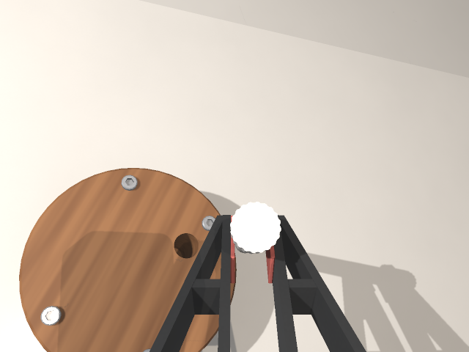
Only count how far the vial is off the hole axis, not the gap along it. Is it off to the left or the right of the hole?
right

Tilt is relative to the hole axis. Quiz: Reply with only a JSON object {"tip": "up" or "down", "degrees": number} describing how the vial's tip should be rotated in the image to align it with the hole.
{"tip": "down", "degrees": 9}

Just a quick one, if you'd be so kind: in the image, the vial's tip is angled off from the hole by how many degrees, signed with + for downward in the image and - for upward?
-9°

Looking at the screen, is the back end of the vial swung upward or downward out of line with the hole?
downward

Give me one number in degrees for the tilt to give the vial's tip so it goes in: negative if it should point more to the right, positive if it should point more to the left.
+19°

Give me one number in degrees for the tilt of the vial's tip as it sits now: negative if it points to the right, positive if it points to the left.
-19°

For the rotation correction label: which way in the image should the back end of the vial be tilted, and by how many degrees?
Right, 19°
